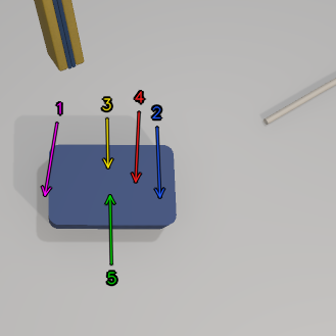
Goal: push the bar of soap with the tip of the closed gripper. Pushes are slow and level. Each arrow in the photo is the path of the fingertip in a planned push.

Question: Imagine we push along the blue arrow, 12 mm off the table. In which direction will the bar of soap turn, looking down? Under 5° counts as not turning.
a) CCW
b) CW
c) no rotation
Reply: b
